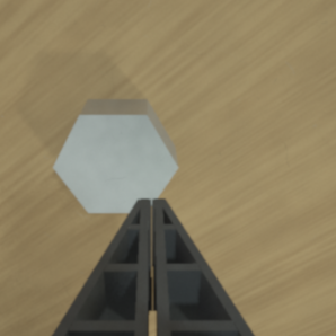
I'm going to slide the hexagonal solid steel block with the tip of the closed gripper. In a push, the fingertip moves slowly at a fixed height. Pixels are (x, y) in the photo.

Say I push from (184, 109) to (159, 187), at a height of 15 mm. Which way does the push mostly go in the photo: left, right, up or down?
down

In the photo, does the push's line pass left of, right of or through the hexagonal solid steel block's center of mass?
Right of it

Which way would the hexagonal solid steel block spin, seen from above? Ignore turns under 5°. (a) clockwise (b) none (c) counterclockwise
a
